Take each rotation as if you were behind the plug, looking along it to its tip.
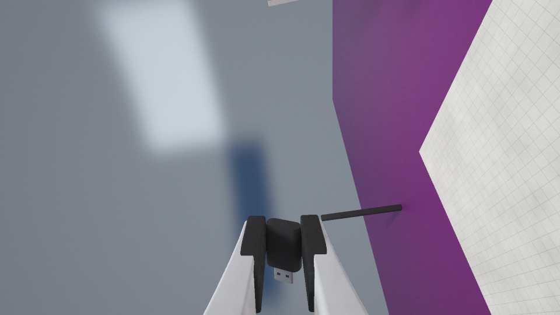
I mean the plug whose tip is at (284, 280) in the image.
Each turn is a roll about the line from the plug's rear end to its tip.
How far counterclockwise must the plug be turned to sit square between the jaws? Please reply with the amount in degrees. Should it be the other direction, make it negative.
23

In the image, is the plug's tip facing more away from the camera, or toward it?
Away

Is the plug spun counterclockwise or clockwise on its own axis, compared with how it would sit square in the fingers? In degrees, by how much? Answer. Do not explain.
Clockwise, 23°
